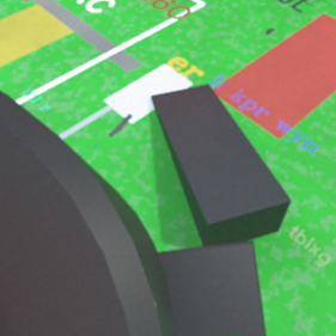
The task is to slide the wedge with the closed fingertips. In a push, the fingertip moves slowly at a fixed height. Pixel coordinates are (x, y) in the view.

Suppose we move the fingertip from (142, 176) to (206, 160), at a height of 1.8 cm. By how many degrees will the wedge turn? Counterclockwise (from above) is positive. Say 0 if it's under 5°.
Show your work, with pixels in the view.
In the view, it goes mostly right.
The center of mass is at (216, 167). Projected to the push's height, it's at (217, 157).
The push's line passes through the center of mass.
Pushing right, through the center of mass, slides it with almost no turn.
Answer: 0
